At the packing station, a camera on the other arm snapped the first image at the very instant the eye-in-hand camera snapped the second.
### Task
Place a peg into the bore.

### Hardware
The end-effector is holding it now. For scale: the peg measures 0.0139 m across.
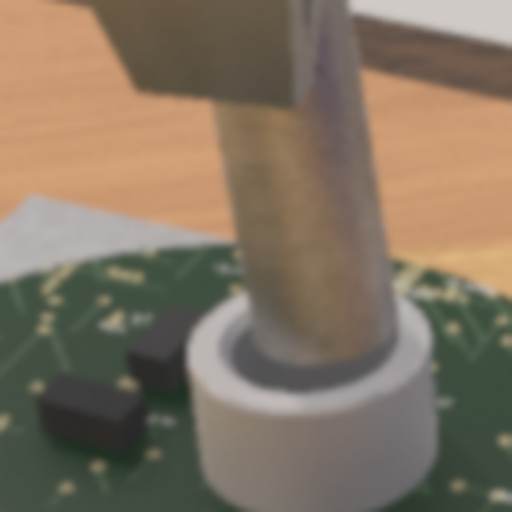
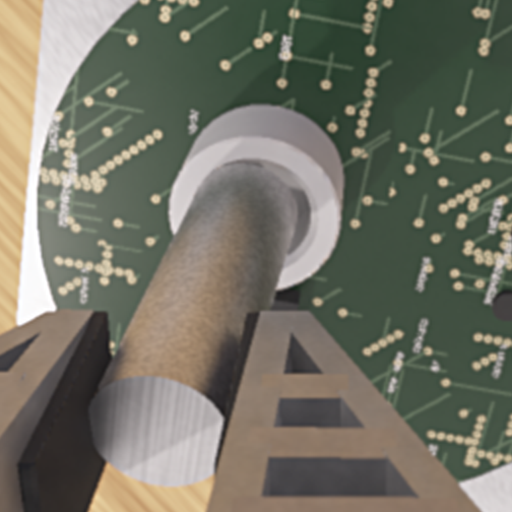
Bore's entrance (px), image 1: (308, 341)
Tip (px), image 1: (327, 328)
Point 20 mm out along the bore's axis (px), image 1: (290, 160)
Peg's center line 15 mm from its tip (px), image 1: (302, 186)
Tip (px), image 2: (245, 209)
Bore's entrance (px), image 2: (254, 217)
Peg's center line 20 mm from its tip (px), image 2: (209, 300)
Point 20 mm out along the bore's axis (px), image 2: (233, 293)
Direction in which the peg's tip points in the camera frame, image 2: [0.11, -0.45, 0.88]
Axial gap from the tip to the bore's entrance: 1.1 mm
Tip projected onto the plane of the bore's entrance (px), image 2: (246, 206)
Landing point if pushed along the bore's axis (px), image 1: (327, 337)
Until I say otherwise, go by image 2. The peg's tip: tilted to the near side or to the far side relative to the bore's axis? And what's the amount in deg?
7.0 degrees to the near side
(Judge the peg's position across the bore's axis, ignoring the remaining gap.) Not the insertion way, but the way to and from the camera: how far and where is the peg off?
1.3 mm too close to the camera
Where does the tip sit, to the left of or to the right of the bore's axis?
Left
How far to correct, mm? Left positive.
-1.4 mm
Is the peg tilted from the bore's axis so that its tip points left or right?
Right
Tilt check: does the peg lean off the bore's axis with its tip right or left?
Right
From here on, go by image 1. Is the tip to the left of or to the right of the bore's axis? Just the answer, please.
Right
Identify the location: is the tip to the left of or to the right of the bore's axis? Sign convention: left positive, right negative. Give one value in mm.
-1.9
